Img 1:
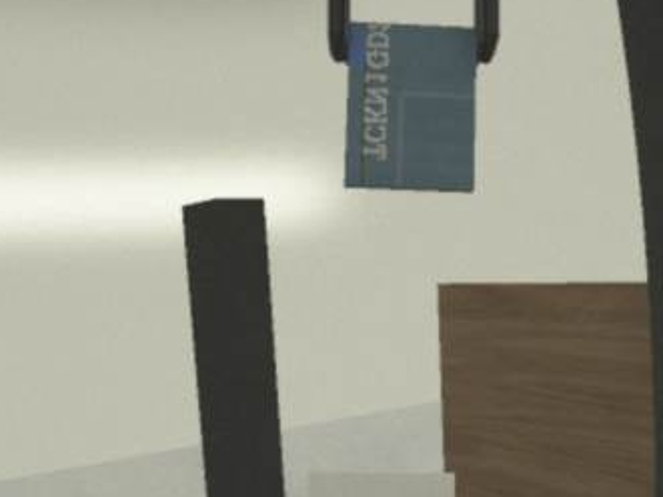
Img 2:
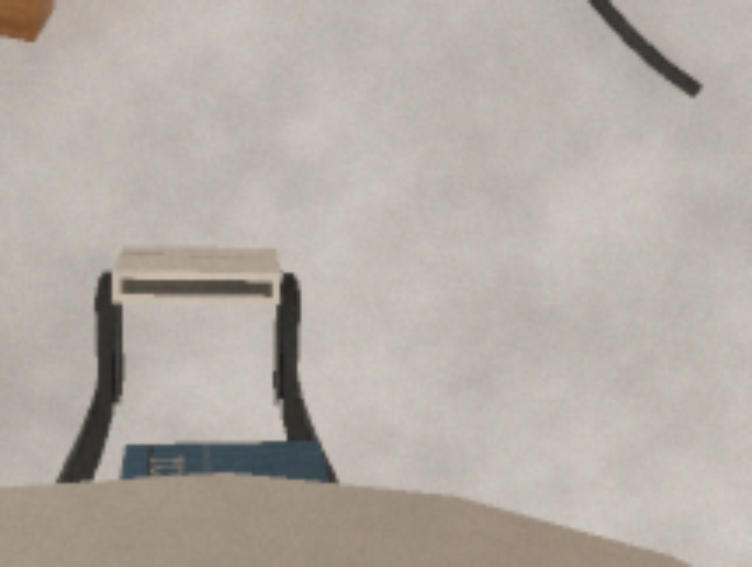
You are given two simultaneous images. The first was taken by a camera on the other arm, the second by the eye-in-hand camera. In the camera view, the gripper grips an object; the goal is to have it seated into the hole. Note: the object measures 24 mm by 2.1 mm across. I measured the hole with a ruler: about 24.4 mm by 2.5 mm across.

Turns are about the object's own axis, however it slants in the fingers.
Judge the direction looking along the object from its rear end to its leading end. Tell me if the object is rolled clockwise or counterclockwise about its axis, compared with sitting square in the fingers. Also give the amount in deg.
counterclockwise, 2°
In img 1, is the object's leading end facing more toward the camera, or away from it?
toward
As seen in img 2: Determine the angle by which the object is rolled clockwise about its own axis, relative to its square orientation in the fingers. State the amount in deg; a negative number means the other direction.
-2
